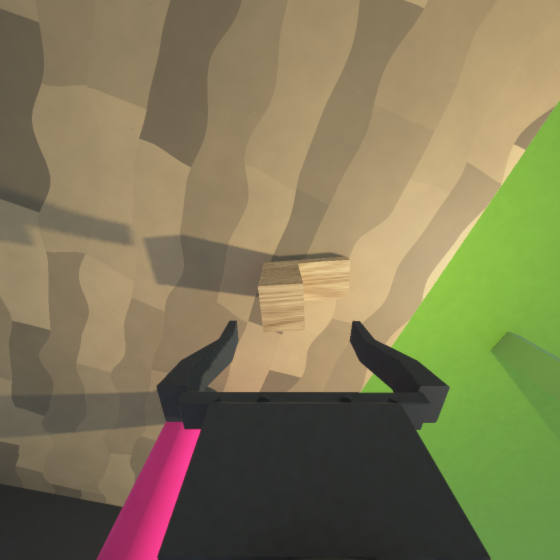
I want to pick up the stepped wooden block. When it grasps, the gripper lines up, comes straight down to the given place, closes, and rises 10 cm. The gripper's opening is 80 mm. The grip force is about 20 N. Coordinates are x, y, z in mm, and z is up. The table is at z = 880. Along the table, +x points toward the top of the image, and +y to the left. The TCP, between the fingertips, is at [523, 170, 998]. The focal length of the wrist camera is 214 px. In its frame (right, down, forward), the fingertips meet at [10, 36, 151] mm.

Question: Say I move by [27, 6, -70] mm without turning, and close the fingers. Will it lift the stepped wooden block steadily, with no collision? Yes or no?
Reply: No

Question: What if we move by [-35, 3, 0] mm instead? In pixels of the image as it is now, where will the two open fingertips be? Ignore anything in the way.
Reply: [237, 369] and [341, 370]

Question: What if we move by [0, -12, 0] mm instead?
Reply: [255, 331] and [368, 331]
